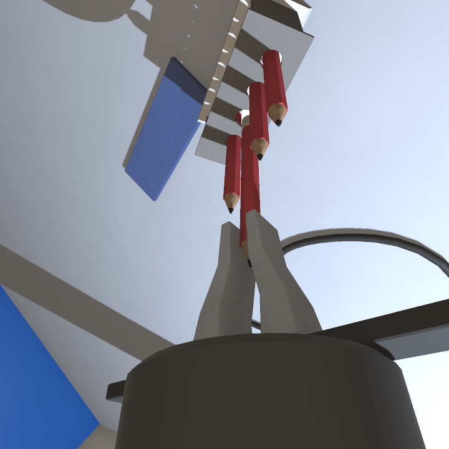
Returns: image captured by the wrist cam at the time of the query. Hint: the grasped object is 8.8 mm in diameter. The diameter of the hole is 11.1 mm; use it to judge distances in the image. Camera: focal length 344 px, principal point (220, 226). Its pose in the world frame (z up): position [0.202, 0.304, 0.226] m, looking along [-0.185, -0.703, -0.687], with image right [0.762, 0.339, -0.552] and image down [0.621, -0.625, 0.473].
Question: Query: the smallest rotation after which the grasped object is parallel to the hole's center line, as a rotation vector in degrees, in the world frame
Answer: [0, 0, 0]

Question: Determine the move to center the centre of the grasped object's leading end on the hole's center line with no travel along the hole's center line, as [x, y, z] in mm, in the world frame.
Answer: [-2.5, 0.4, 1.6]

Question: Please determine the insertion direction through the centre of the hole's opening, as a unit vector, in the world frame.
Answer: [-0.54, 0.00, -0.84]

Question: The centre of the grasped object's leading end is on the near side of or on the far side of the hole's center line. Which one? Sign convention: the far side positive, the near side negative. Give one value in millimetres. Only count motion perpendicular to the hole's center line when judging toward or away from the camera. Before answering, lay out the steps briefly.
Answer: Leading end at (249, 121), hole at (244, 118)
Gap along the axis ≈ 0.1 mm
Pushed straight in, it lands at (249, 120)
Its miss has a component of 2.4 px to the far side
Scale that way ≈ 1.55 px/mm
Offset = 2.4 / 1.55 = 1.5 mm
Answer: +1.5
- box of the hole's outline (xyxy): [235, 109, 254, 127]
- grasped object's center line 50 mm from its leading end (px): (249, 175)
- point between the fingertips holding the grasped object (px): (249, 227)
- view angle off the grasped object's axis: 30°
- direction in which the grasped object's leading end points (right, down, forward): [0.05, -0.73, 0.68]
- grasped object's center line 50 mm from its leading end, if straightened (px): (249, 175)
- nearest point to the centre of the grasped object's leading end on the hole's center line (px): (244, 118)
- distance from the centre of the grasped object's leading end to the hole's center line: 3.0 mm
